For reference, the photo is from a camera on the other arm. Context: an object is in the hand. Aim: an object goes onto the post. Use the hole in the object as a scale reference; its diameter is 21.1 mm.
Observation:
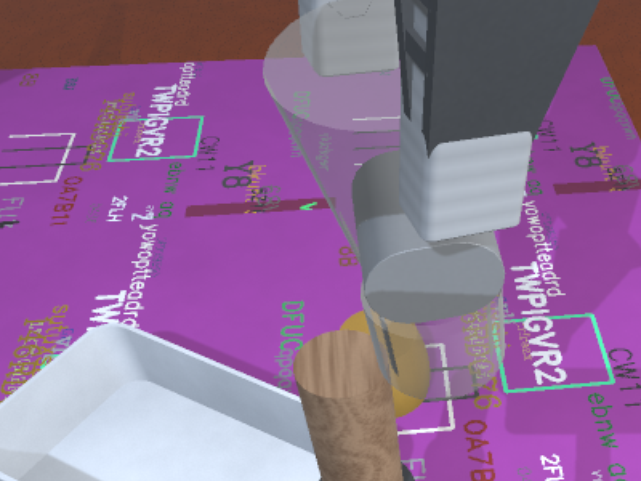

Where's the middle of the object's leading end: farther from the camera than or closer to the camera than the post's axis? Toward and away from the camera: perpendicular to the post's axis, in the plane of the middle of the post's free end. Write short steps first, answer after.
Lower end at (441, 350), post at (340, 362)
Gap along the axis ≈ 11.2 mm
Pushed straight on, it lands at (442, 387)
Its miss has a component of 35.7 px closer to the camera
Scale that way ≈ 3.39 px/mm
Offset = 35.7 / 3.39 = 10.5 mm
So: closer
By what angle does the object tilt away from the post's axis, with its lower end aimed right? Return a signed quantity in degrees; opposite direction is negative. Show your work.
Lower end at (441, 350)
50 mm back along its center line: (406, 130)
If it were straight, that would be at (431, 114)
The difference has a component of 27.3 px left
At about 6.7 px/mm, that's 27.3 / 6.7 = 4.1 mm
Its tail end leans asin(4.1 / 50) = 5° that way, so its lower end points right
So: 5
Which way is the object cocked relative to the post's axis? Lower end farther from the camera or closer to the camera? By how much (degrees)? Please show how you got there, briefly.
If it were straight, the object would be seen about 45° from end-on
It's seen about 41° from end-on
Its tail end leans 45 - 41 = 4° closer to the camera, so its lower end points farther from the camera
So: farther, 4 deg
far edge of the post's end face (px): (338, 330)
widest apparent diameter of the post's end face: 96 px
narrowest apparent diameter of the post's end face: 67 px
